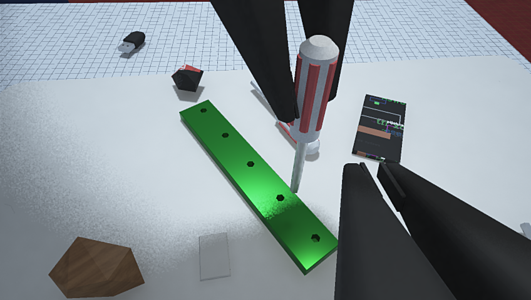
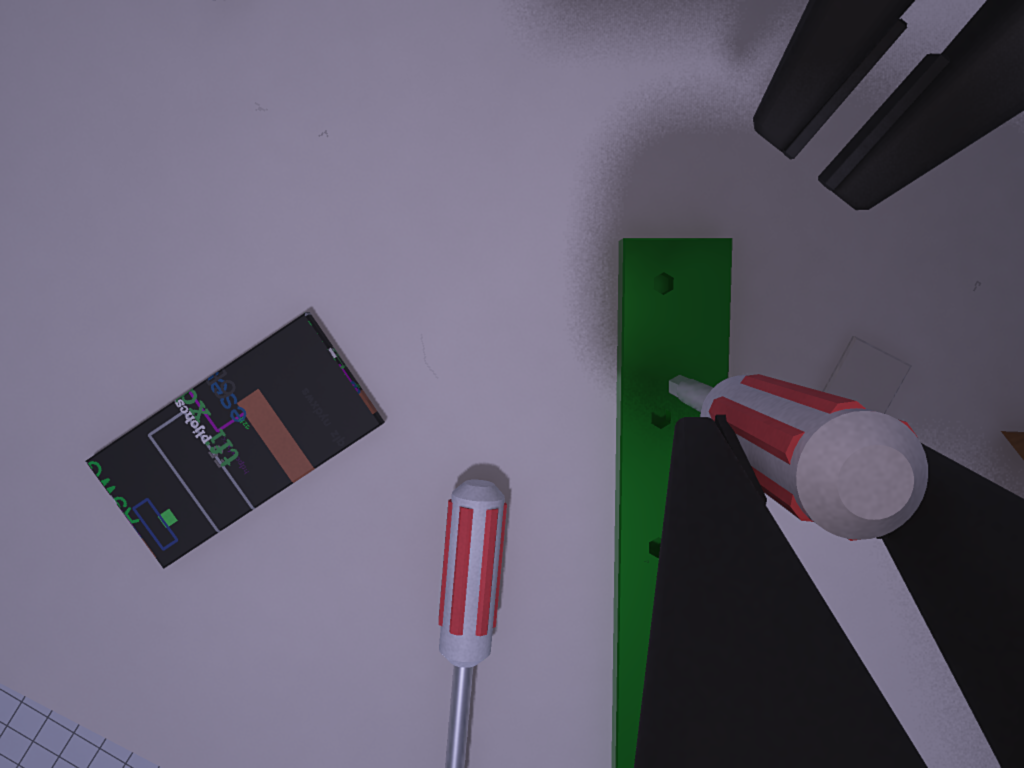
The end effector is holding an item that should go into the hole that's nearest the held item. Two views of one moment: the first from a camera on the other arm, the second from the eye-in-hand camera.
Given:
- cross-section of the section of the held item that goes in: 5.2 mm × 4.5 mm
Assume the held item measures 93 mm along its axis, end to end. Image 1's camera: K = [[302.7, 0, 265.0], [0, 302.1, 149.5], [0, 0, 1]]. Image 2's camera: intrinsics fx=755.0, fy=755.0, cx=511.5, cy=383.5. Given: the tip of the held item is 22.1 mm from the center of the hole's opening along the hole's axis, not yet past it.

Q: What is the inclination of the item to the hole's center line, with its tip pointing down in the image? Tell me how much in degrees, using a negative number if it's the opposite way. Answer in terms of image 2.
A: 0
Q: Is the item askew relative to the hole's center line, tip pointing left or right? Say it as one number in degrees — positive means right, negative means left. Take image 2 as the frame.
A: 1
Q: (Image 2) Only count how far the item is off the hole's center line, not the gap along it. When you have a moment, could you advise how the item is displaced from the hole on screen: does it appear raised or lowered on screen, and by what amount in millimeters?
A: Raised, 10 mm
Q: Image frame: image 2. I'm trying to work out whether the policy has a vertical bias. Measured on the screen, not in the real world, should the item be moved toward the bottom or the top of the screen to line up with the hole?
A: Bottom
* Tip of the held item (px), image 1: [294, 190]
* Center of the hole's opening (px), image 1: [280, 197]
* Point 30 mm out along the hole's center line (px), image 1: [283, 170]
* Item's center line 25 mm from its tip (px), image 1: [298, 163]
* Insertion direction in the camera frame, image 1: [-0.02, 0.64, 0.77]
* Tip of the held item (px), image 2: [679, 386]
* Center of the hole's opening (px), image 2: [661, 417]
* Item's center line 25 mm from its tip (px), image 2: [706, 399]
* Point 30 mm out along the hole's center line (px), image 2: [688, 438]
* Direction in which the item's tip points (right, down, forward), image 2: [0.01, -0.10, 0.99]
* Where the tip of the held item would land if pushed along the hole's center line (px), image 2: [659, 377]
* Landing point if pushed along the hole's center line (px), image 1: [291, 208]
